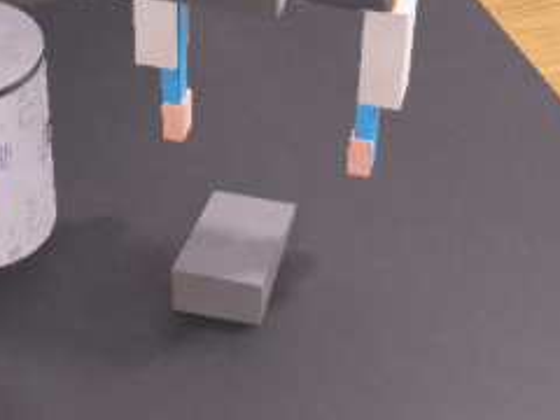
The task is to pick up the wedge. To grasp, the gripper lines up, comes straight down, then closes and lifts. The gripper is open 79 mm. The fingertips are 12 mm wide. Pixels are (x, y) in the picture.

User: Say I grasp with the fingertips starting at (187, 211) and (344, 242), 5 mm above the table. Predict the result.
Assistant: It's held firmly, and lifts cleanly.
